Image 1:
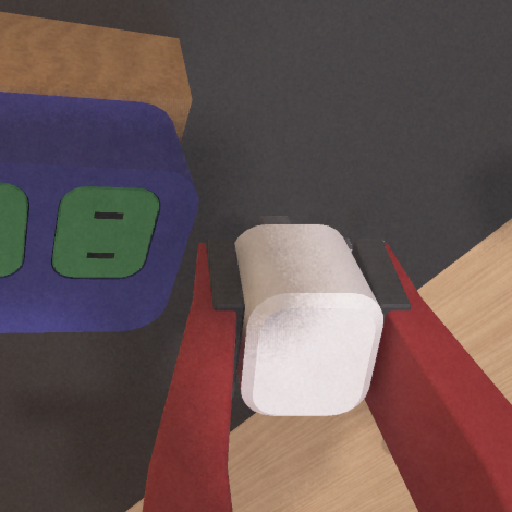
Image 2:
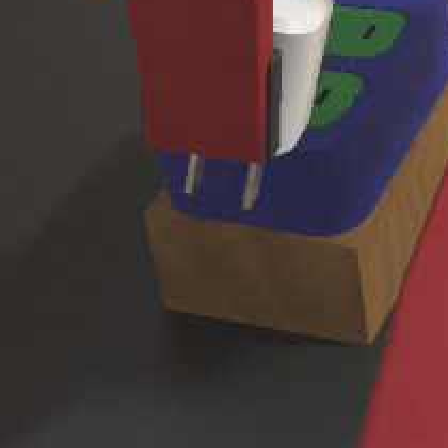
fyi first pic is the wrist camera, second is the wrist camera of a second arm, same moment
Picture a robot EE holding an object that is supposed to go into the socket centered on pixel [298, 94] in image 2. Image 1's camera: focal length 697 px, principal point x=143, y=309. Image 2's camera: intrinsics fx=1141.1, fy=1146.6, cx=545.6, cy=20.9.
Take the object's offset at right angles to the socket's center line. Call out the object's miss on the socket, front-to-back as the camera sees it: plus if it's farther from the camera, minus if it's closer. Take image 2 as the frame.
-34.6 mm
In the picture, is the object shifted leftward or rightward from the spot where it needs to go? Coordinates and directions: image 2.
It's shifted leftward.
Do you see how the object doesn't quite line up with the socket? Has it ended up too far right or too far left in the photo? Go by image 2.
It's ended up too far left.
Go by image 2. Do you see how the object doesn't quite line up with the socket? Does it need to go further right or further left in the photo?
It needs to go further right.
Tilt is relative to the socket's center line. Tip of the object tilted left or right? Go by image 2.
Left
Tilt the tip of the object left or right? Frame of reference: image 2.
Right
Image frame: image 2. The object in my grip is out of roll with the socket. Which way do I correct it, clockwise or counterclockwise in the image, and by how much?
Clockwise, by 10°.
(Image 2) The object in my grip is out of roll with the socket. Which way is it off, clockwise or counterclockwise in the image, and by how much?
Counterclockwise, by 10°.
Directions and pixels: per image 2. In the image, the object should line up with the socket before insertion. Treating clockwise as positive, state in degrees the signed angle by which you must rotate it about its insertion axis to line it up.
+10°
